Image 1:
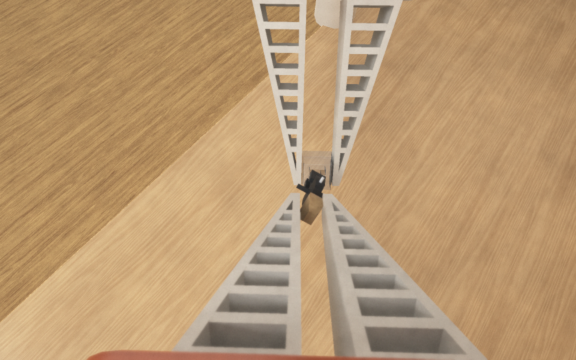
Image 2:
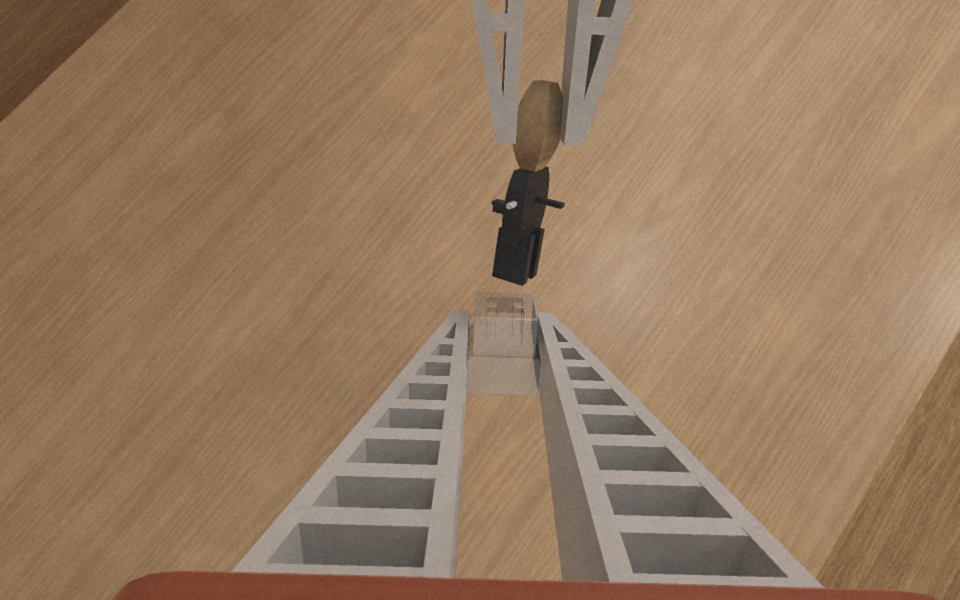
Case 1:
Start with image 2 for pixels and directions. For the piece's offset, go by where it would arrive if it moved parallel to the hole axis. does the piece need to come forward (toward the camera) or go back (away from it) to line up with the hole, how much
back, 2.7 mm
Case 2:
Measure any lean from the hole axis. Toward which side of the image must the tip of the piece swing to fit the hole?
Right
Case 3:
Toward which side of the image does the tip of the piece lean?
Left
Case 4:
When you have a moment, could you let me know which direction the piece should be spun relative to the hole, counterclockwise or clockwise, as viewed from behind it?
Counterclockwise
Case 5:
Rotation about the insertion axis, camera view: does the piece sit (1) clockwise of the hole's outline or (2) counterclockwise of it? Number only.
1
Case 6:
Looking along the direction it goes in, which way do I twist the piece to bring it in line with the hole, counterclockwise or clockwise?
Twist it 27.0° counterclockwise.
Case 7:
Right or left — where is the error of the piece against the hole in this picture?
Right
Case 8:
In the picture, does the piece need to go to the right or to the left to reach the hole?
It needs to go to the left.
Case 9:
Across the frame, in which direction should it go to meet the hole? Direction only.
left
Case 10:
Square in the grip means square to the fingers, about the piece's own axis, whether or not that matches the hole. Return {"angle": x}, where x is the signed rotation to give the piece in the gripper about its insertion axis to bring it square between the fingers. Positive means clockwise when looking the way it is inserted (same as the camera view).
{"angle": -27.0}
